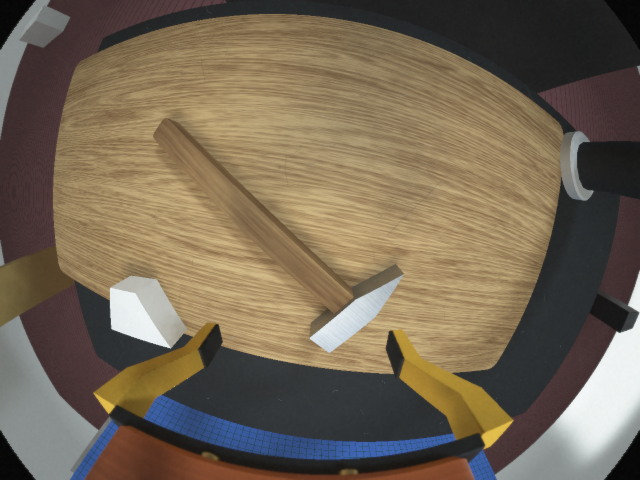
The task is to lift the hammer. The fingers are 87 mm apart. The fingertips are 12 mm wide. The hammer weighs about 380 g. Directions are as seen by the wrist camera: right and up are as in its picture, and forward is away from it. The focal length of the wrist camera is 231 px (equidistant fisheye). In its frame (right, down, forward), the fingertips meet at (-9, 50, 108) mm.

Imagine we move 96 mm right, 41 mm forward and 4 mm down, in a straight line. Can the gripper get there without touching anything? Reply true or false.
true
